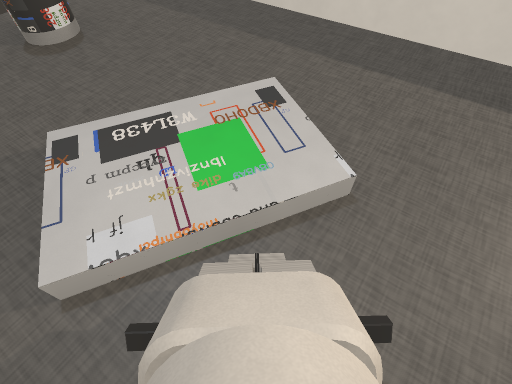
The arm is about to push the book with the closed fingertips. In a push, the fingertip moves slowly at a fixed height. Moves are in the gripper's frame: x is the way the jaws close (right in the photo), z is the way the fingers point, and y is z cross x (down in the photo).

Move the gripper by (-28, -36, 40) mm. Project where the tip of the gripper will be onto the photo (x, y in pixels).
(213, 196)

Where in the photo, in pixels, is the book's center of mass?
(192, 162)

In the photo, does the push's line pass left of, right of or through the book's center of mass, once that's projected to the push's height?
Through it

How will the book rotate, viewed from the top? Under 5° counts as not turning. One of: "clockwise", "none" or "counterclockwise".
none

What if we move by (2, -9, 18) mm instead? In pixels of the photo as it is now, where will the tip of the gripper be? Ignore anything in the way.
(259, 244)

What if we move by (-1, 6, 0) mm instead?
(255, 281)

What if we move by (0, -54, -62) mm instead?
(255, 204)
